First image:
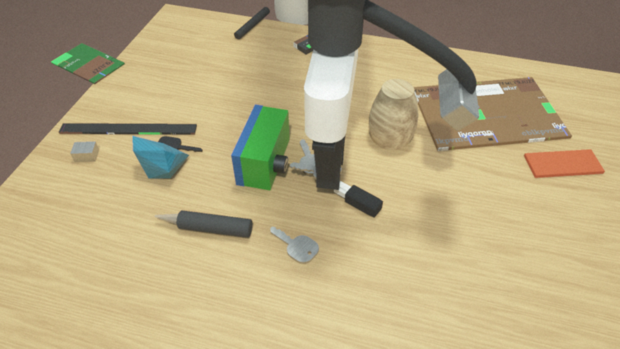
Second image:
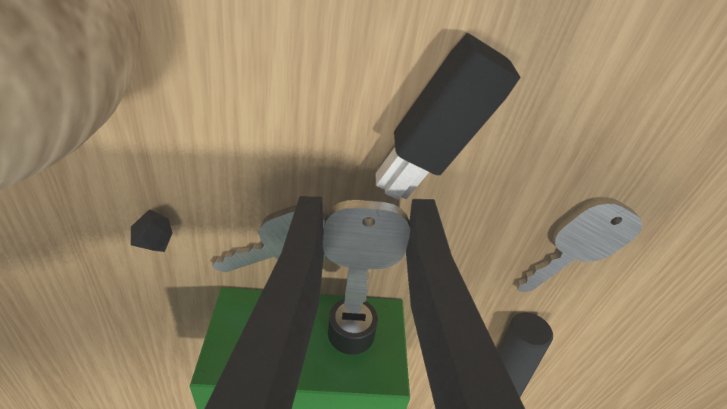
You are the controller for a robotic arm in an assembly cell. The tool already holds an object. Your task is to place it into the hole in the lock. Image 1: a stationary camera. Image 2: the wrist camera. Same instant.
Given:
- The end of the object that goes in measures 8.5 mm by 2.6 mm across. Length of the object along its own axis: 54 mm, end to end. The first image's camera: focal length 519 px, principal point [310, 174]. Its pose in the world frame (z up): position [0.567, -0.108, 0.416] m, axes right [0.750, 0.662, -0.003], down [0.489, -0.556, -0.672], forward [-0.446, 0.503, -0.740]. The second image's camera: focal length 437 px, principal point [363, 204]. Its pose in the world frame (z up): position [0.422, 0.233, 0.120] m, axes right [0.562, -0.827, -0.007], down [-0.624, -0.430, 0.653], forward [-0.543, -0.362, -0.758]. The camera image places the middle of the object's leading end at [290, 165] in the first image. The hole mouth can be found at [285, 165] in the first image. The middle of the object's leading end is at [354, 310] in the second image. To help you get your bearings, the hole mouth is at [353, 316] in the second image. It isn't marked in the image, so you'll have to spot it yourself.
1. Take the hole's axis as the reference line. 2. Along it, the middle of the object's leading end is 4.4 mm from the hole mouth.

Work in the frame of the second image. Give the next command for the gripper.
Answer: It's lined up and straight, so push it straight in.
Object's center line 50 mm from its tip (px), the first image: [336, 173]
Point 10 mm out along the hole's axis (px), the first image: [295, 166]
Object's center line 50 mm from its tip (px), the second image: [369, 214]
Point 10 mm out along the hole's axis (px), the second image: [356, 301]
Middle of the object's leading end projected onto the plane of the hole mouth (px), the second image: [353, 317]
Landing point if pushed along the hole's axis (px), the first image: [286, 164]

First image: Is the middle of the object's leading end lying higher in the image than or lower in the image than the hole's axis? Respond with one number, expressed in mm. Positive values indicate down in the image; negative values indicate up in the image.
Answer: -0.2
